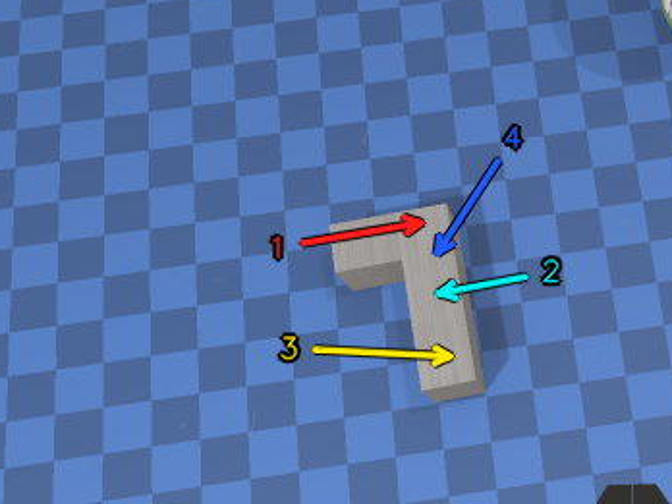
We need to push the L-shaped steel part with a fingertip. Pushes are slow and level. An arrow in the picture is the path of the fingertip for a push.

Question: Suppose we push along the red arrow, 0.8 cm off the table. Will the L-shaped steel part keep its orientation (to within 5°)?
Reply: No
